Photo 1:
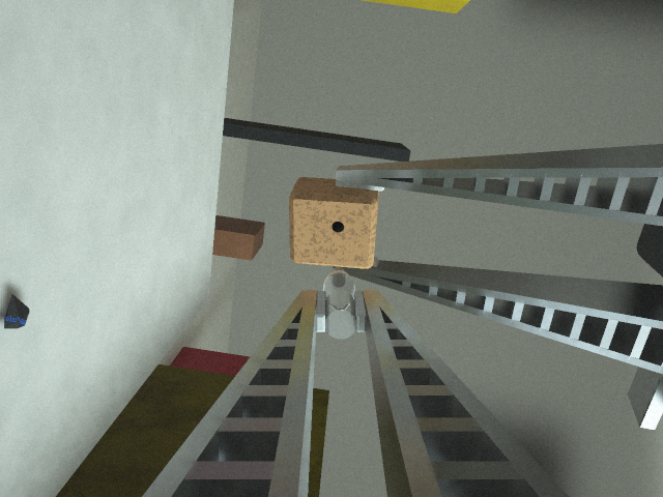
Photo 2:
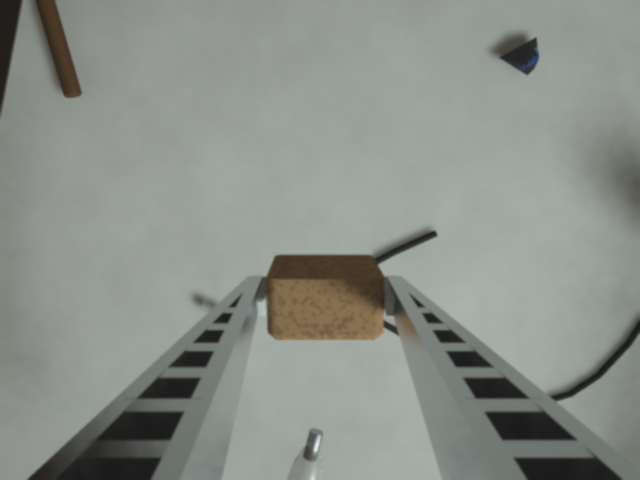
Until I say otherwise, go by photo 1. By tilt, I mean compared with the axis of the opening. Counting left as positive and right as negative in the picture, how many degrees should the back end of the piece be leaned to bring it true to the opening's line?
4°
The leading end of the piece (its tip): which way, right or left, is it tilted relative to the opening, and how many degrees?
Left, 4°
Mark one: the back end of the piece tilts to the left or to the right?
right
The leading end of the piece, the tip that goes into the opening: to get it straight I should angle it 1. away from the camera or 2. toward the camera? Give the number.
2
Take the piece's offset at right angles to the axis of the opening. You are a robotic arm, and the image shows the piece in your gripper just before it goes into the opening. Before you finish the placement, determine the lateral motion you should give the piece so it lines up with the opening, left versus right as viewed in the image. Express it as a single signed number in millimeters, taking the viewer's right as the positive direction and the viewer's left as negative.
-3 mm
